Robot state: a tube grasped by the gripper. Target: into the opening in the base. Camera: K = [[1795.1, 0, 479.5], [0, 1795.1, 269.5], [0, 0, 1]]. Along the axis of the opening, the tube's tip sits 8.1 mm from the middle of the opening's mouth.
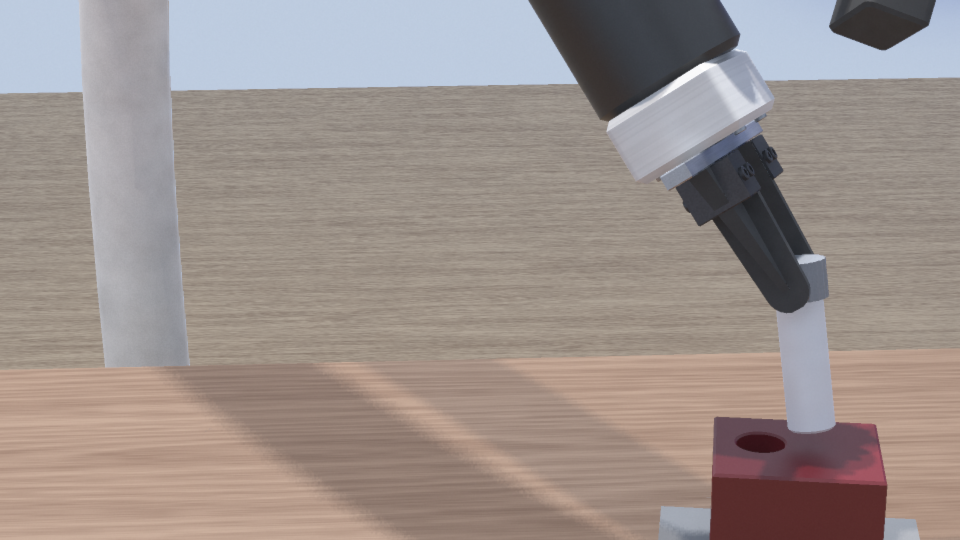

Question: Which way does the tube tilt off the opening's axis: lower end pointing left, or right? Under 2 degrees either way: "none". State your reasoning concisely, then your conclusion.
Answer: Lower end at [811, 428]
30 mm back along its center line: [804, 350]
If it were straight, that would be at [815, 353]
The difference has a component of 11.8 px left
At about 2.73 px/mm, that's 11.8 / 2.73 = 4.3 mm
Its tail end leans asin(4.3 / 30) = 8° that way, so its lower end points right
Final answer: right
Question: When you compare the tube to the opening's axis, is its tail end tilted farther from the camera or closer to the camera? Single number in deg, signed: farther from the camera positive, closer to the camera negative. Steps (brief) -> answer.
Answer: Lower end at [811, 428]
30 mm back along its center line: [804, 350]
If it were straight, that would be at [815, 353]
The difference has a component of 4.2 px farther from the camera
At about 0.96 px/mm, that's 4.2 / 0.96 = 4.4 mm
Its tail end leans asin(4.4 / 30) = 8° that way, so its lower end points closer to the camera
Final answer: 8
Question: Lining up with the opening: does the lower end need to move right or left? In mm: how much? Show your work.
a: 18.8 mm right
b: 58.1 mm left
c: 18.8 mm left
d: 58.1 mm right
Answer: Lower end at [811, 428], opening at [760, 442]
Gap along the axis ≈ 8.1 mm
Pushed straight in, it lands at [810, 448]
Its miss has a component of 50.1 px right
Scale that way ≈ 2.67 px/mm
Offset = 50.1 / 2.67 = 18.8 mm
Final answer: c
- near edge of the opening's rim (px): [760, 451]
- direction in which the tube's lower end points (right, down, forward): [0.12, 0.98, 0.15]
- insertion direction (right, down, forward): [0.01, 0.95, 0.32]
